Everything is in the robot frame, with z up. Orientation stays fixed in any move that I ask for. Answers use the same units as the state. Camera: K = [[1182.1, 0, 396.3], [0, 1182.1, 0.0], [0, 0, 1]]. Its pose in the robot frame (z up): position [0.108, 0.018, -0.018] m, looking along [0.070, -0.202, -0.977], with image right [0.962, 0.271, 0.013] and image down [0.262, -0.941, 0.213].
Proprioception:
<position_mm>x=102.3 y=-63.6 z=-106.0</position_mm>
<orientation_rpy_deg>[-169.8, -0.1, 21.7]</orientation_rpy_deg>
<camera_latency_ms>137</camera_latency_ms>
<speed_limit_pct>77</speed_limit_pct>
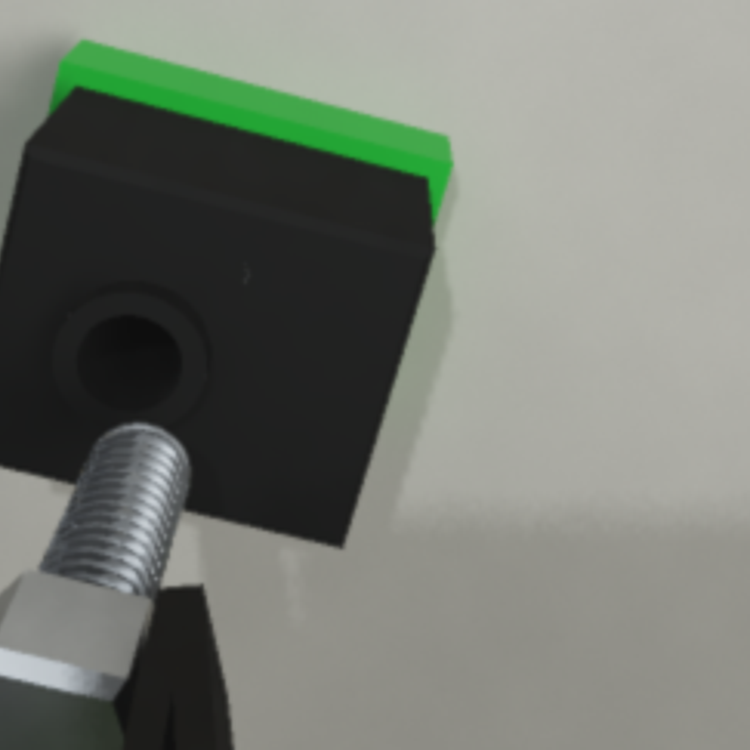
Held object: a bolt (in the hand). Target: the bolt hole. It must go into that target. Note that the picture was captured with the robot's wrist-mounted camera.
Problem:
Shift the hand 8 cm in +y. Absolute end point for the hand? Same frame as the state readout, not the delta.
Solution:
x=102.3 y=16.4 z=-106.0
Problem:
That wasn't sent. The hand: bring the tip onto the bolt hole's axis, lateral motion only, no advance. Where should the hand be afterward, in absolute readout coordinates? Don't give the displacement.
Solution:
x=97.5 y=-57.3 z=-106.0
